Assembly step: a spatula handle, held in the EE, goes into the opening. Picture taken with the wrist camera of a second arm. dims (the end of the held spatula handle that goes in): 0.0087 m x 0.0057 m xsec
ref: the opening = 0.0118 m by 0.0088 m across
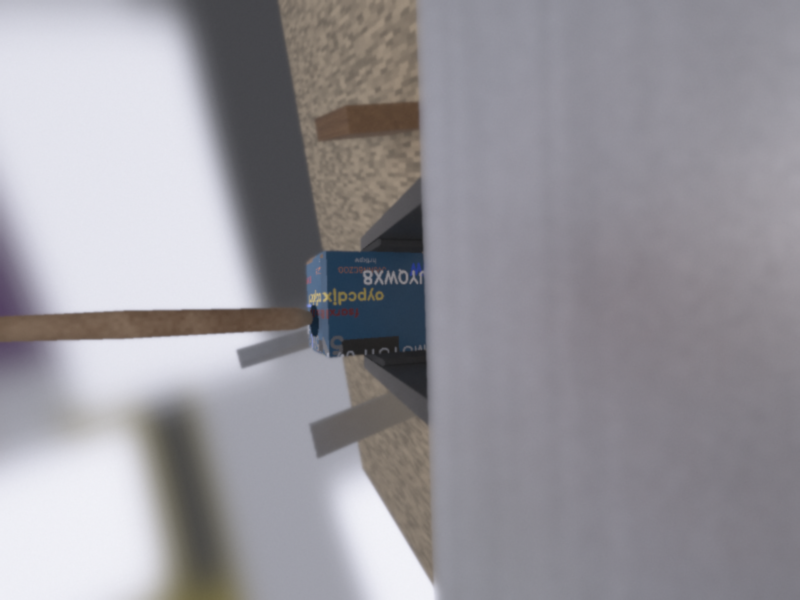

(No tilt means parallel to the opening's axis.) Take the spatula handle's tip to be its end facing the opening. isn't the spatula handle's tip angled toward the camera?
no

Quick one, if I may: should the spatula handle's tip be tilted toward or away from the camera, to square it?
Toward

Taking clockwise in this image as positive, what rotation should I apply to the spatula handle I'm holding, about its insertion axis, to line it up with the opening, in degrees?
+6°

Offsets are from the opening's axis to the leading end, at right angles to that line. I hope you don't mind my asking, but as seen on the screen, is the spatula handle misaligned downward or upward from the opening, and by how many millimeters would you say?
Upward, 0.8 mm

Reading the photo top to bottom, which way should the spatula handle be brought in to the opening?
Toward the bottom

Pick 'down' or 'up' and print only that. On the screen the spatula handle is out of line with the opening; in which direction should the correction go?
down

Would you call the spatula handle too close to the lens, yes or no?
Yes

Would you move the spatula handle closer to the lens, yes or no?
No
